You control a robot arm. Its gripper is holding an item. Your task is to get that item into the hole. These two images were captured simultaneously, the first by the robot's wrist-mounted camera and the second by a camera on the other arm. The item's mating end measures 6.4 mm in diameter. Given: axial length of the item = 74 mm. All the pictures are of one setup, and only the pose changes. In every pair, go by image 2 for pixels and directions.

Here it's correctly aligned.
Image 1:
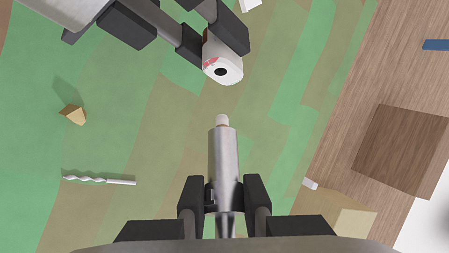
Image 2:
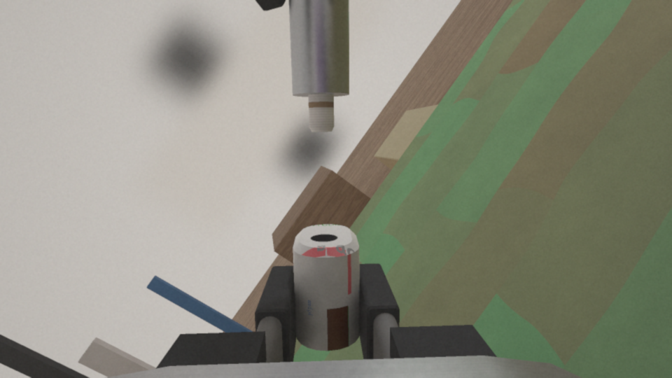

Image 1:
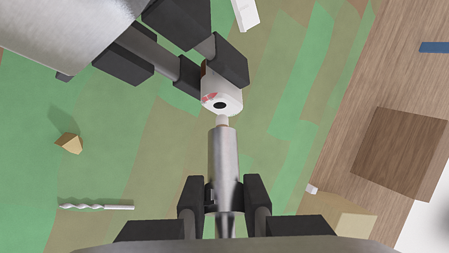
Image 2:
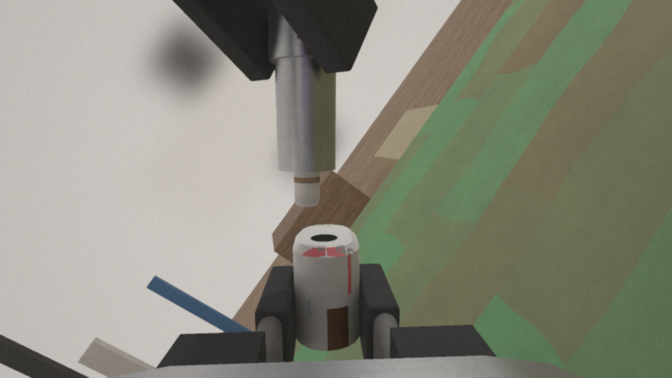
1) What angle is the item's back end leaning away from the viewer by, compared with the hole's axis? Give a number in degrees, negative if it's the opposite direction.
0
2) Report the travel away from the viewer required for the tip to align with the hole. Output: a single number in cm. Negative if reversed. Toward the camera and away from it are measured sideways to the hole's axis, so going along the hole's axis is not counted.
0.4
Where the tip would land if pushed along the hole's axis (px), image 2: (308, 242)

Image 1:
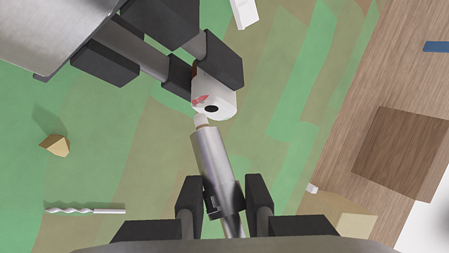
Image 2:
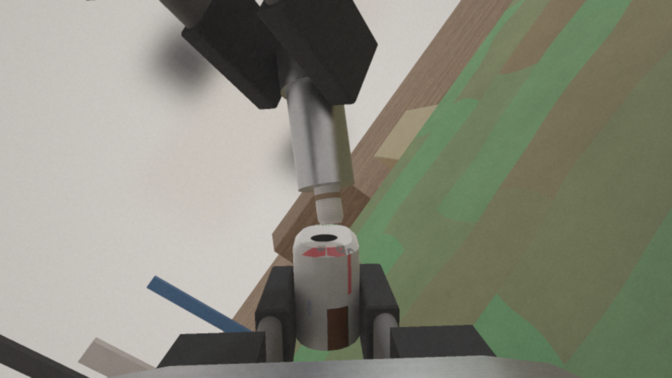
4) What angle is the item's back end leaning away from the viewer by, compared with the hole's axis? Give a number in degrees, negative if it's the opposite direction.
17
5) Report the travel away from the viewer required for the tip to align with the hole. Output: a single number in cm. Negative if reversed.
0.7
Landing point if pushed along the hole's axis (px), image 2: (331, 245)
